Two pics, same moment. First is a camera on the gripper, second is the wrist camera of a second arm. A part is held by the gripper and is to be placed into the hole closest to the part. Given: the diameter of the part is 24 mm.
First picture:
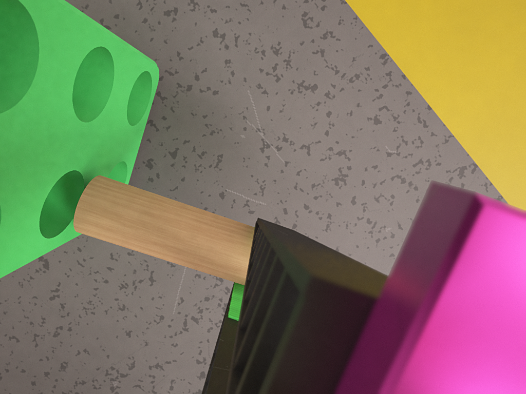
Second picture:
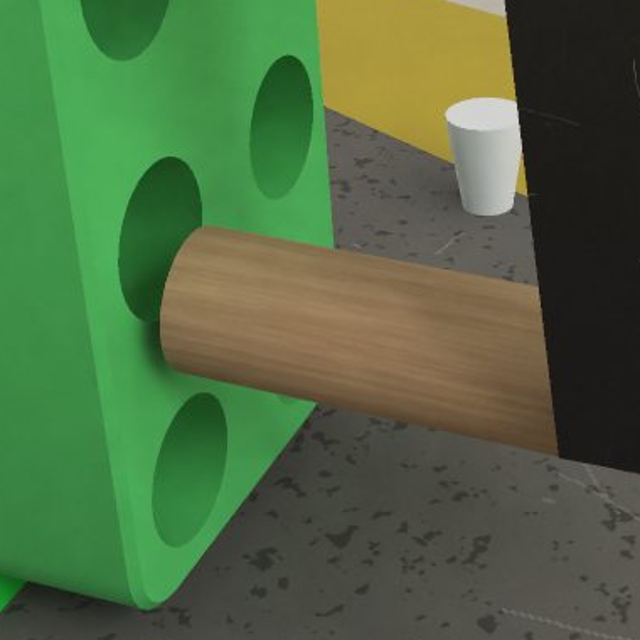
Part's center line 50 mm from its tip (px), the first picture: (210, 243)
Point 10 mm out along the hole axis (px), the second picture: (218, 248)
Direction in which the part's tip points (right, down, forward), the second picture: [-0.93, -0.16, 0.33]
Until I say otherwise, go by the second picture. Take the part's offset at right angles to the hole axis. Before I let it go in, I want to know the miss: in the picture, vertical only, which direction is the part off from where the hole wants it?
Down
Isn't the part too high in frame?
No
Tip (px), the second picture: (196, 298)
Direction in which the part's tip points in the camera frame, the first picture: [-0.94, -0.33, -0.10]
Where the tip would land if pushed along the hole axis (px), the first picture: (77, 199)
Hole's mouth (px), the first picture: (63, 204)
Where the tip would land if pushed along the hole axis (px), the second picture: (169, 294)
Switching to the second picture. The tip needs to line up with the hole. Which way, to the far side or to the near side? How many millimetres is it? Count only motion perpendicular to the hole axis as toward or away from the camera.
Near side, 5 mm
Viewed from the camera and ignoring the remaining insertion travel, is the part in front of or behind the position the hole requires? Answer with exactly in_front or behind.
behind
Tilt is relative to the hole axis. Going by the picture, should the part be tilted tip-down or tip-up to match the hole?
tip-down
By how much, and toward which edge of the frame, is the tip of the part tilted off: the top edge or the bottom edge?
2° toward the top edge
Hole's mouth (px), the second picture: (162, 239)
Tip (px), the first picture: (90, 203)
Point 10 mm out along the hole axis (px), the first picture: (90, 213)
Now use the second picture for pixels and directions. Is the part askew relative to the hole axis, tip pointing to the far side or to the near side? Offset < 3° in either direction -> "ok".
ok
